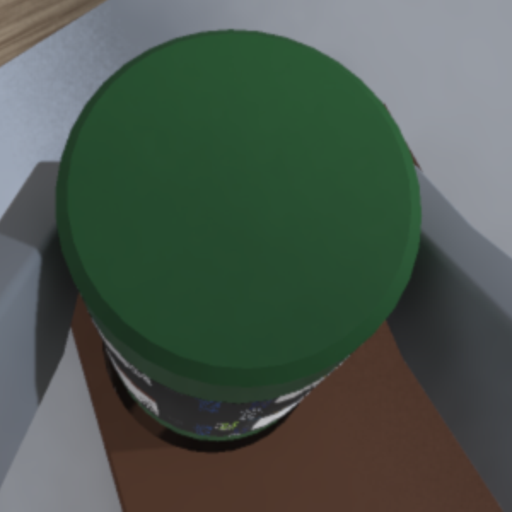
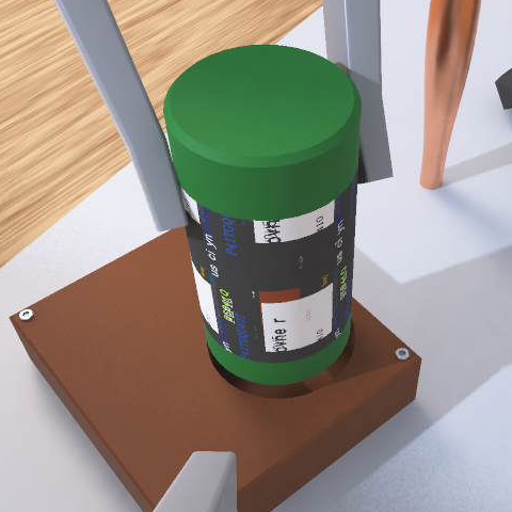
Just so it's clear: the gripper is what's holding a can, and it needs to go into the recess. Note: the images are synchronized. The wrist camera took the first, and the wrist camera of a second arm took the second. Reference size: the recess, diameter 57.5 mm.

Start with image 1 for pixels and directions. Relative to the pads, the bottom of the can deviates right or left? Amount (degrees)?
0 deg
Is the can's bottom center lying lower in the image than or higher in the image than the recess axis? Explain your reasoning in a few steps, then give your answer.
Bottom at (214, 321), recess at (209, 329)
Gap along the axis ≈ 6.8 mm
Pushed straight in, it lands at (213, 326)
Its miss has a component of 3.2 px up in the image
Scale that way ≈ 3.99 px/mm
Offset = 3.2 / 3.99 = 0.8 mm
Answer: higher
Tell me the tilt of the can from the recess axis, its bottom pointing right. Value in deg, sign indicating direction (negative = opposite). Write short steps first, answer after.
Bottom at (214, 321)
50 mm back along its center line: (222, 274)
If it were straight, that would be at (224, 275)
The difference has a component of 1.3 px left
At about 4.82 px/mm, that's 1.3 / 4.82 = 0.3 mm
Its top leans asin(0.3 / 50) = 0° that way
Answer: 0
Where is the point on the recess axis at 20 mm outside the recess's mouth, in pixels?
(212, 314)
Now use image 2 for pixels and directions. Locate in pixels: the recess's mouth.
(281, 335)
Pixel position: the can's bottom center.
(278, 327)
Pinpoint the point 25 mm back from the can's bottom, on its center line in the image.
(275, 284)
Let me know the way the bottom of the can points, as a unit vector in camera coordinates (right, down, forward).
[-0.03, 0.64, 0.77]
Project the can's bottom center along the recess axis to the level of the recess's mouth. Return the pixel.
(279, 337)
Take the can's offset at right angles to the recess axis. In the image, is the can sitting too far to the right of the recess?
No
